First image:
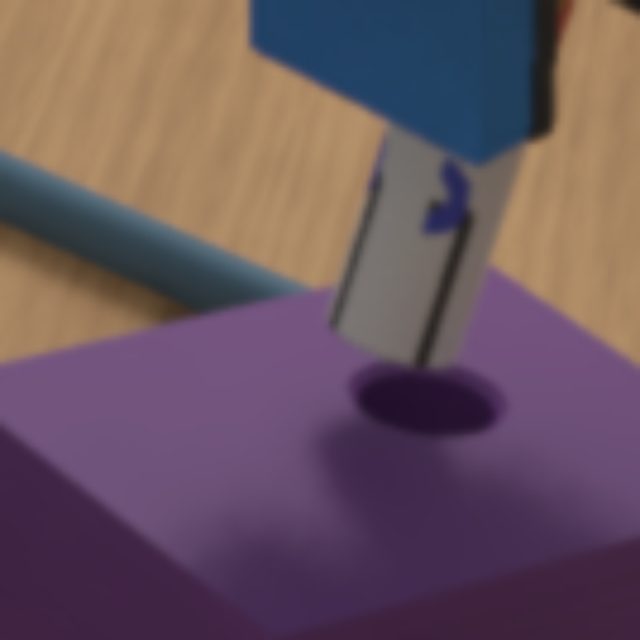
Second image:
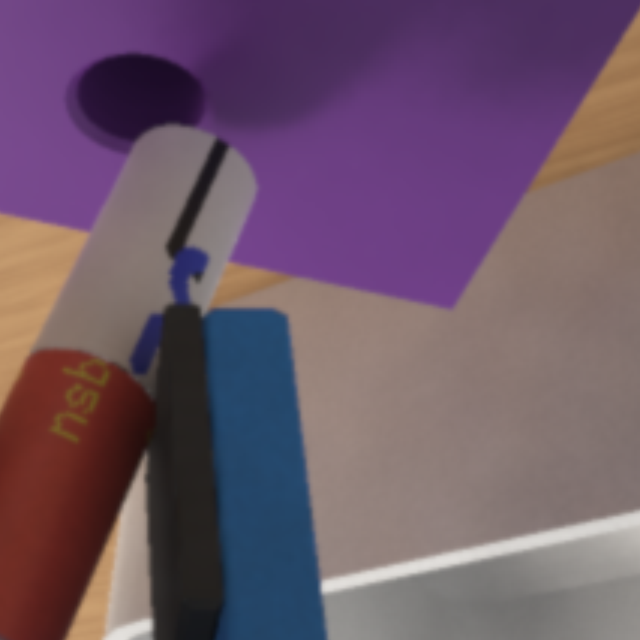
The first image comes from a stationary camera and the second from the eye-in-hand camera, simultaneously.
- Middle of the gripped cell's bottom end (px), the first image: (390, 343)
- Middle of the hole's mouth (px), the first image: (427, 397)
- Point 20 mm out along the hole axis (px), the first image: (463, 155)
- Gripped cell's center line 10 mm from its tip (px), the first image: (430, 217)
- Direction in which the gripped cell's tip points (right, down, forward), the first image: [-0.30, 0.82, 0.48]
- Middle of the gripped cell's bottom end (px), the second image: (195, 170)
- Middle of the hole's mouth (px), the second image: (139, 107)
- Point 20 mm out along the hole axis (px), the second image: (109, 303)
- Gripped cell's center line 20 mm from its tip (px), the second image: (104, 363)
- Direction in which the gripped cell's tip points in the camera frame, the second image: [0.39, -0.69, 0.61]
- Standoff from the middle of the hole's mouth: 5.9 mm
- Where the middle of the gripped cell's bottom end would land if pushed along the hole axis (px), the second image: (201, 115)
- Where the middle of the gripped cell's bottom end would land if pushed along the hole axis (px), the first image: (380, 413)
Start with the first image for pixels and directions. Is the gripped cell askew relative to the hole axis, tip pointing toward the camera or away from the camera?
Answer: Toward
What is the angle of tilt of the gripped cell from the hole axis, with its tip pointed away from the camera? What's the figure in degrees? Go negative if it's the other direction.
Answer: -10
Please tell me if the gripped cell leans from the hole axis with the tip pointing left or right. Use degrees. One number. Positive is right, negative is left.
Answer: -10
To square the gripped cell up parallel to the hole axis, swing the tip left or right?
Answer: Right
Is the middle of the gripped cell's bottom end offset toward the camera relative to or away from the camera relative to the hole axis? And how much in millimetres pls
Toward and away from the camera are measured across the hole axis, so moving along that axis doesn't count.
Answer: 3.8 mm toward
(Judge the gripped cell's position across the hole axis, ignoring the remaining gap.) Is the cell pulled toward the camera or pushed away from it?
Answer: pulled
